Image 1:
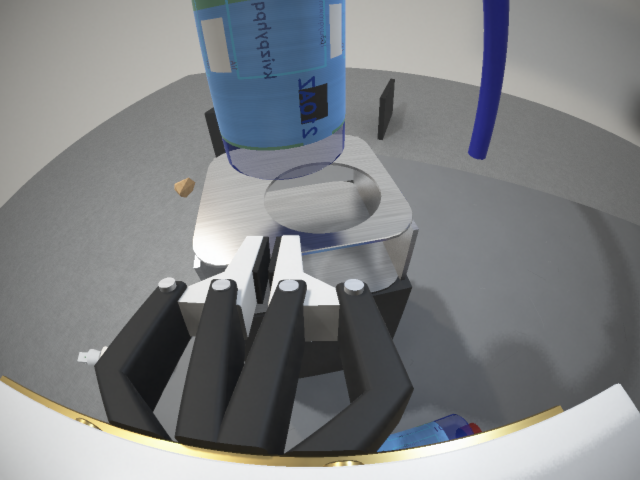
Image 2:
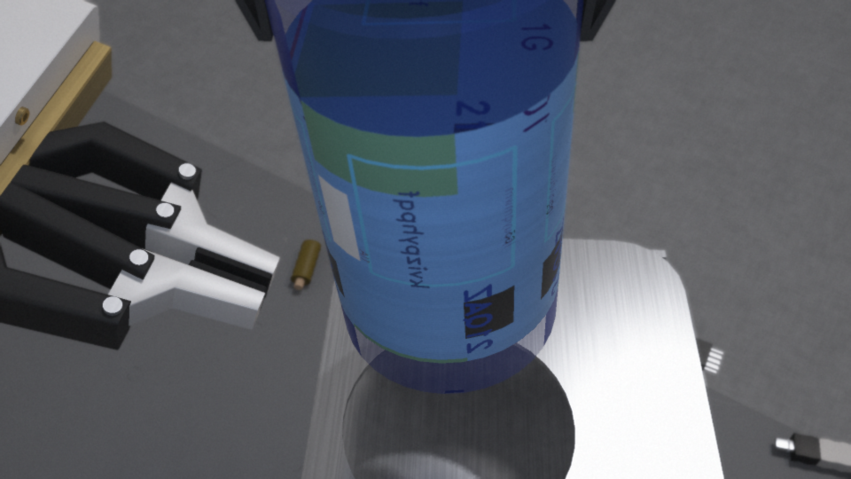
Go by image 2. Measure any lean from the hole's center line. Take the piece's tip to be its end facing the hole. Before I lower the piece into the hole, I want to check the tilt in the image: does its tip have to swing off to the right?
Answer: No
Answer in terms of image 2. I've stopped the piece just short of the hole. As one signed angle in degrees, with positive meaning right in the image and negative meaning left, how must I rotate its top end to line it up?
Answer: 4°
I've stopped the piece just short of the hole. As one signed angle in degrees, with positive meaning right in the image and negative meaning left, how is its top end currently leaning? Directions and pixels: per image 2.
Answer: -4°
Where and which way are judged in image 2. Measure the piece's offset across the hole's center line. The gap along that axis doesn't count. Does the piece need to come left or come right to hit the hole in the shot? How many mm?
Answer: Right, 3.9 mm
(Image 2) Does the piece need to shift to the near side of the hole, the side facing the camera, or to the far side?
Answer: near
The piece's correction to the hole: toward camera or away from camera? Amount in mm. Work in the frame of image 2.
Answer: Toward camera, 16.1 mm.
